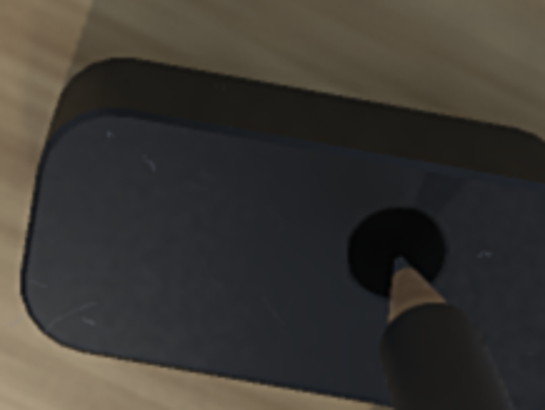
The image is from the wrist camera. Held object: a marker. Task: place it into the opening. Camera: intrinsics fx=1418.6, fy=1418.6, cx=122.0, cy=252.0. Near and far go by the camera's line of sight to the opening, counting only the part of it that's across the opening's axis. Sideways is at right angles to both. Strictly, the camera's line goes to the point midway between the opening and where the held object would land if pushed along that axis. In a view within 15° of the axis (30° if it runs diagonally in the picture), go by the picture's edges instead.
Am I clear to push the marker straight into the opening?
Yes. It's lined up and straight, so guide it straight in.
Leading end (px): (399,261)
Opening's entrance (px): (396,255)
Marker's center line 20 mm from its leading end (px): (421,322)
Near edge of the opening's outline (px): (381,212)
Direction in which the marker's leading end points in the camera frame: [0.04, -0.38, 0.92]
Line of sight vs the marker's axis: 24°
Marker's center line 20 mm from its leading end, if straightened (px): (421,322)
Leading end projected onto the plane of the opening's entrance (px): (397,255)
